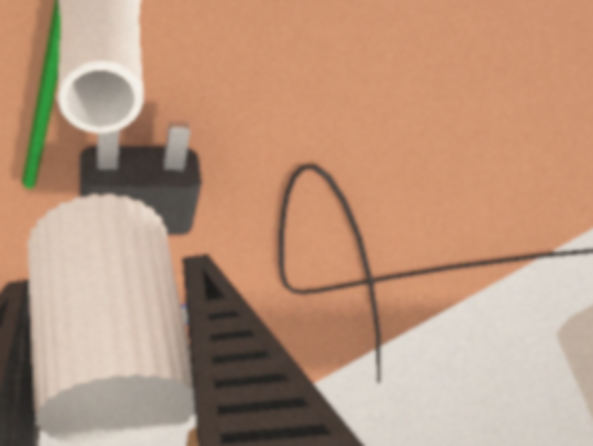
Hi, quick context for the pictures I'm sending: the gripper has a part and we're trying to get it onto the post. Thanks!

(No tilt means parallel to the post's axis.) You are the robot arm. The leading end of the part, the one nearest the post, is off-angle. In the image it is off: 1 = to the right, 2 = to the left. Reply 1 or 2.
2
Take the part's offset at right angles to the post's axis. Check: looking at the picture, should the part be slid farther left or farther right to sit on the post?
Farther right
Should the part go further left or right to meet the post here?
right
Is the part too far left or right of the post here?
left
